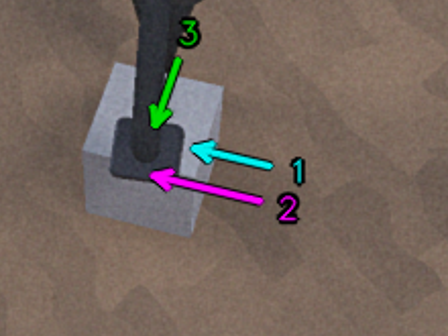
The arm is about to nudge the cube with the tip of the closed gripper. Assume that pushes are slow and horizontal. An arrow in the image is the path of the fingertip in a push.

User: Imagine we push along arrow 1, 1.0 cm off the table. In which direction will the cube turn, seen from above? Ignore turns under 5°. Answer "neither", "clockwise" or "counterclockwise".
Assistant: counterclockwise
